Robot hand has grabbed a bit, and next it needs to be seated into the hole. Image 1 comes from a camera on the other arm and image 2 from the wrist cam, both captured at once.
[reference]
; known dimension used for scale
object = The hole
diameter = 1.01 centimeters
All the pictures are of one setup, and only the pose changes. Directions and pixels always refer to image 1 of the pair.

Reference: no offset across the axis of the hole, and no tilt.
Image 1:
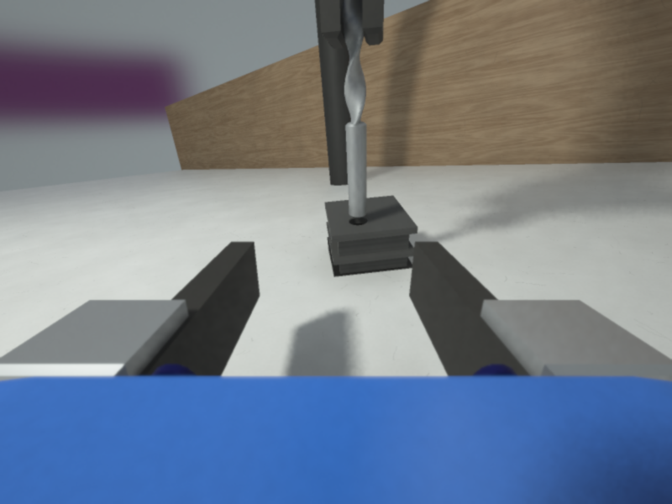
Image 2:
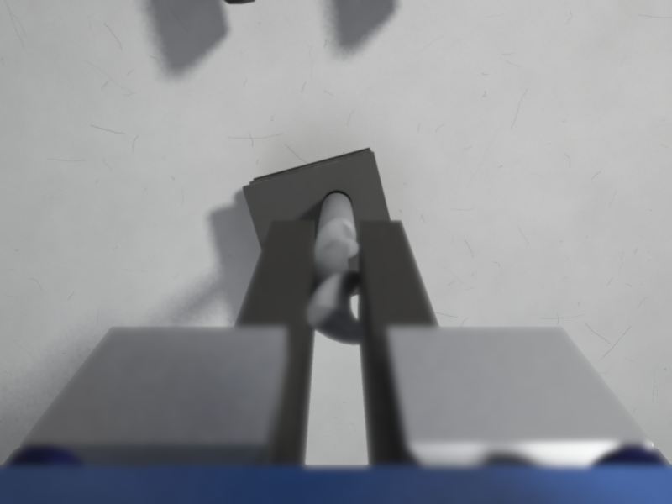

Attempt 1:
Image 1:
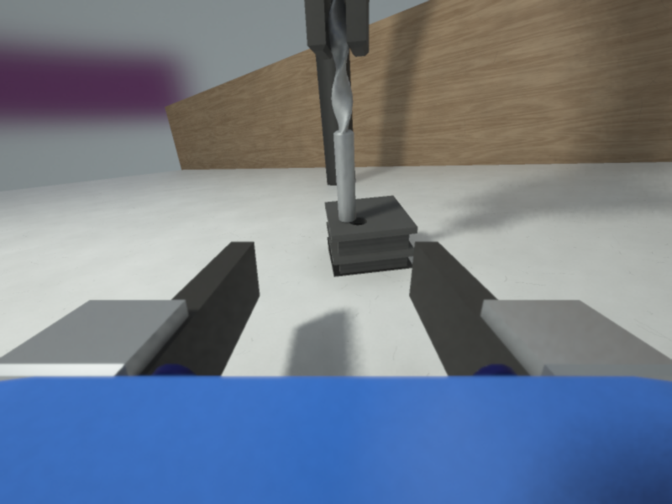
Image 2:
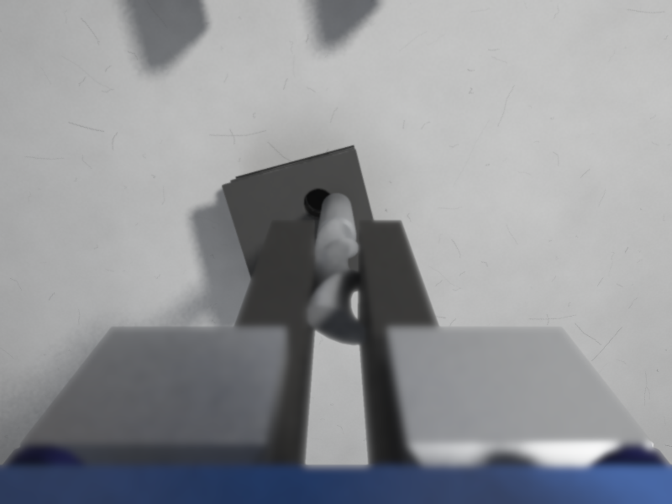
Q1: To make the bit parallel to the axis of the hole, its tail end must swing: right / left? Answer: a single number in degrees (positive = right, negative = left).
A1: 0
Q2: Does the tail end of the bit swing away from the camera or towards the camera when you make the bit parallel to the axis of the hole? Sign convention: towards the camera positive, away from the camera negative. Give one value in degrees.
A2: 0
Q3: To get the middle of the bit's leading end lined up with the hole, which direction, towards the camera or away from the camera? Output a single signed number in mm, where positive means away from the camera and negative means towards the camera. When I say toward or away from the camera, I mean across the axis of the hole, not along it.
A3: -1.7
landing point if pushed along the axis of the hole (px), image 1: (347, 220)

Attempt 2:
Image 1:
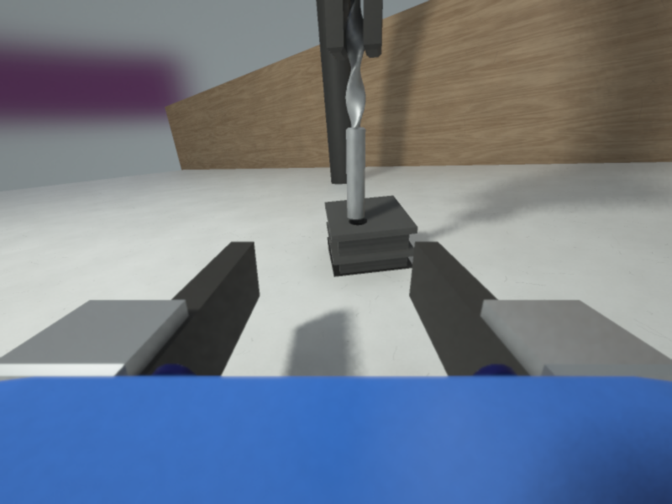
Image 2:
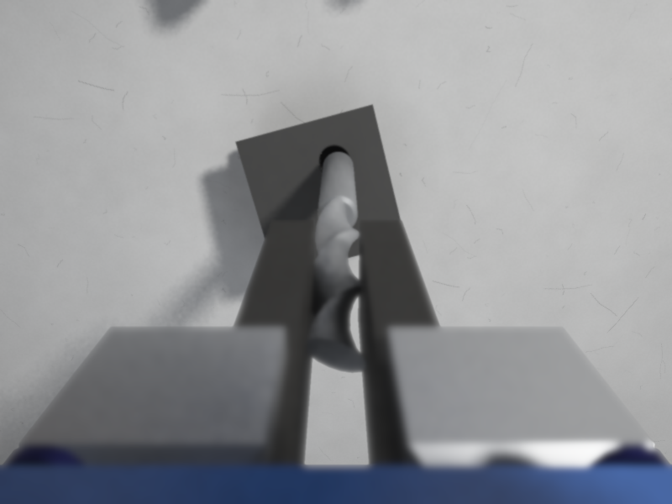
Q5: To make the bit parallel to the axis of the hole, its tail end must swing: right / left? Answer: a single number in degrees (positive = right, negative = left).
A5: -1
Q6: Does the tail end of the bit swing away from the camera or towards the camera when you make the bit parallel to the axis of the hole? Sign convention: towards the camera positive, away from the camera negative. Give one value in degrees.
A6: 10
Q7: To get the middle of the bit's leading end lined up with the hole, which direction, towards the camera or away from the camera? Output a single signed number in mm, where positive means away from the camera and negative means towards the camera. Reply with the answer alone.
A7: -1.6
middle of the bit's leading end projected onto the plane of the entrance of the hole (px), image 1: (355, 219)
